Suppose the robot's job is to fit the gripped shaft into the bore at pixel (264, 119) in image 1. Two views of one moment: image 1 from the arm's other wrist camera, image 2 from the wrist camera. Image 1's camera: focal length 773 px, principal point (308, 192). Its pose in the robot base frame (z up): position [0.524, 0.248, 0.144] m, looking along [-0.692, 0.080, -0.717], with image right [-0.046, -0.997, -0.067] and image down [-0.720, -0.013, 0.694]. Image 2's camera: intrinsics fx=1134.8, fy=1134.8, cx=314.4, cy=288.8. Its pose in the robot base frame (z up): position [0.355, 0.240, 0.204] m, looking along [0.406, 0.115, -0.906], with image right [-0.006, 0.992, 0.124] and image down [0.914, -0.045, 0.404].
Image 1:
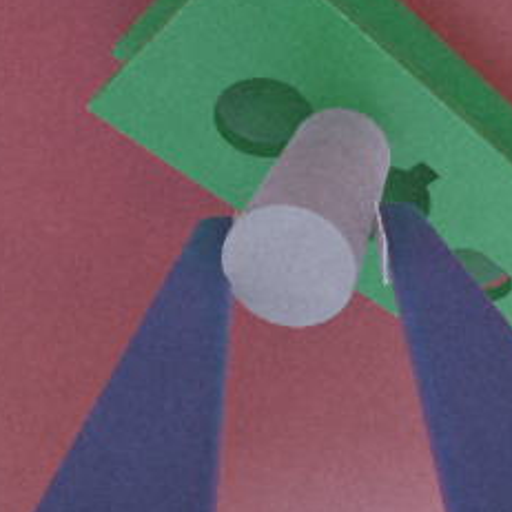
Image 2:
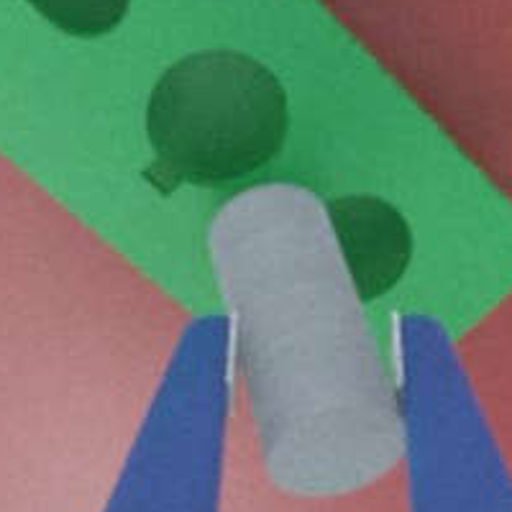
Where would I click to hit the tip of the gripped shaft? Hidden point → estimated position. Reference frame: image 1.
(340, 156)
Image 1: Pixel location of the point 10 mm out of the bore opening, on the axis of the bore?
(258, 152)
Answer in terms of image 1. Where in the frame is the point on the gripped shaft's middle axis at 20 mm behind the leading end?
(321, 196)
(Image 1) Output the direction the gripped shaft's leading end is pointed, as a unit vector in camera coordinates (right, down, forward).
[0.20, -0.39, 0.90]
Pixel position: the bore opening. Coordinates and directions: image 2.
(355, 249)
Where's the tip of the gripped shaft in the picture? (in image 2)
(268, 232)
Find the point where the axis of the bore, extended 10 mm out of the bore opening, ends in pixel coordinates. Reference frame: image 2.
(364, 272)
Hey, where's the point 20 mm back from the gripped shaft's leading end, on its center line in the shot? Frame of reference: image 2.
(295, 317)
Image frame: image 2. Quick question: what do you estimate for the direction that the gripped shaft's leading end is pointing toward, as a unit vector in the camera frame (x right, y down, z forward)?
[-0.23, -0.69, 0.69]
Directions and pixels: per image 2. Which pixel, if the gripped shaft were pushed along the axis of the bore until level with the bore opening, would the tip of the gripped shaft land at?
(266, 222)
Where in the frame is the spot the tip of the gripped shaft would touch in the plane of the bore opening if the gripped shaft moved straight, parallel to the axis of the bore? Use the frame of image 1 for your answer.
(340, 141)
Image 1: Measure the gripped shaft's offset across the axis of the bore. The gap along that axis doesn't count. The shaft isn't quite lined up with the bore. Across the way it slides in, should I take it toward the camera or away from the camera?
toward
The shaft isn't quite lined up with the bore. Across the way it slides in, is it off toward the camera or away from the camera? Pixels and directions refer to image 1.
away
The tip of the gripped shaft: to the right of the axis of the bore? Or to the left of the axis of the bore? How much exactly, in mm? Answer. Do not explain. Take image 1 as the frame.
15.9 mm right
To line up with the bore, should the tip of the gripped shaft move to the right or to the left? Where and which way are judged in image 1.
left
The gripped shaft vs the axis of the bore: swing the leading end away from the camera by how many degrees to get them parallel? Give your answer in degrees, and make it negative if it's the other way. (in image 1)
-19.4
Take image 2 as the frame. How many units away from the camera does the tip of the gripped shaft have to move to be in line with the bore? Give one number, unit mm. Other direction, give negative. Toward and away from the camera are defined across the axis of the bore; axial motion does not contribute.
9.9
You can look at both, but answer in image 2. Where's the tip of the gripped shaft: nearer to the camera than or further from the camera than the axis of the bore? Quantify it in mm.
9.9 mm nearer
